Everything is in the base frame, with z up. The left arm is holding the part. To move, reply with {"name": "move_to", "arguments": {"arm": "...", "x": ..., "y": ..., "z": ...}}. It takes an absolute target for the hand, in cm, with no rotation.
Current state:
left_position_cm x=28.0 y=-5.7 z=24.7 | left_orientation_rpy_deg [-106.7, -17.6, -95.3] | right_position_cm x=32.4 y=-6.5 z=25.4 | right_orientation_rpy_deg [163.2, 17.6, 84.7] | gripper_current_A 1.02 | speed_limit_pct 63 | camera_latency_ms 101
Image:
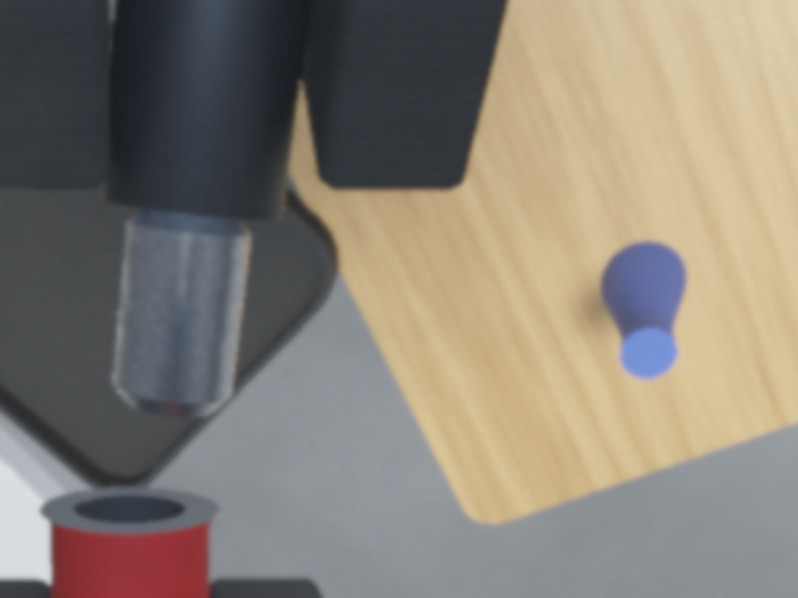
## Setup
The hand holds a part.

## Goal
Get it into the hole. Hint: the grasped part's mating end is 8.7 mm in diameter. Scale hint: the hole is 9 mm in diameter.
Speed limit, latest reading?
63%
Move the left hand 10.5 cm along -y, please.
{"name": "move_to", "arguments": {"arm": "left", "x": 28.0, "y": -16.2, "z": 24.7}}
